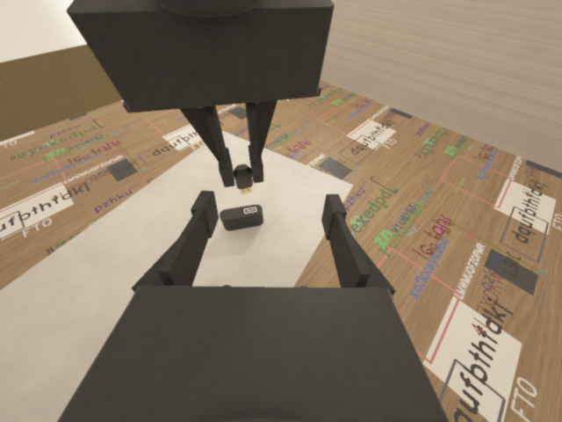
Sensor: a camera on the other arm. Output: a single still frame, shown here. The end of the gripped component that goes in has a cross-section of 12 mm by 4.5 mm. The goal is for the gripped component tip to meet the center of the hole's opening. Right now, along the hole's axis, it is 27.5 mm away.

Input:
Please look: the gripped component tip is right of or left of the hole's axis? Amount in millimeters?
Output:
0 mm

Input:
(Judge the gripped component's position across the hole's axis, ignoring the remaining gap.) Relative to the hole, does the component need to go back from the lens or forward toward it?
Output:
Forward toward the lens, 5 mm.

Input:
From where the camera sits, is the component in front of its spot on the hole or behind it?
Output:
behind

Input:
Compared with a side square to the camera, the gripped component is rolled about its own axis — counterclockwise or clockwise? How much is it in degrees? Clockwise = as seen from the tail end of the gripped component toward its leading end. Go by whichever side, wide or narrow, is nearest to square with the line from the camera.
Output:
Unclear from this view: probably between 20° clockwise and 9° counterclockwise. I'd look again from closer, or from another side.

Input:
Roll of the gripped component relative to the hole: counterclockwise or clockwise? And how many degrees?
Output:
Unclear from this view: somewhere between 12° clockwise and 17° counterclockwise. A closer look or another angle would help.

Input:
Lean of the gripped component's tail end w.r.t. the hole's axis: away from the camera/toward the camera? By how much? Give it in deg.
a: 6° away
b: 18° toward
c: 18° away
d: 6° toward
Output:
d

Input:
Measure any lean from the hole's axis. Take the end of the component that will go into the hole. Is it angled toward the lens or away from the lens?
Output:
Away from the lens

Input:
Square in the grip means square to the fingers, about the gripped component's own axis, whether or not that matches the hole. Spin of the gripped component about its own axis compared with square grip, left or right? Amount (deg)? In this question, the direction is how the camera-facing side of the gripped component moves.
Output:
Hard to tell from this view: probably between 2° right and 31° right. A closer look or another angle would help.

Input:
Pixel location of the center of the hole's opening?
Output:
(250, 210)

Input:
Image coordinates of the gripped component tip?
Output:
(246, 191)

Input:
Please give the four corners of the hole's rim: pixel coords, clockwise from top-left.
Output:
(244, 209), (255, 207), (255, 211), (245, 212)

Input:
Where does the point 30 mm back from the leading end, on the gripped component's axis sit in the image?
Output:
(242, 173)

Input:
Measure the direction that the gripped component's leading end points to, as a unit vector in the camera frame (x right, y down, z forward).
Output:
[-0.04, 0.50, 0.87]

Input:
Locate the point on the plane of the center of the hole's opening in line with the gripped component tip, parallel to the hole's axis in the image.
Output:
(249, 207)

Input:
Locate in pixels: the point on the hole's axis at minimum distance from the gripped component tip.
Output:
(247, 194)
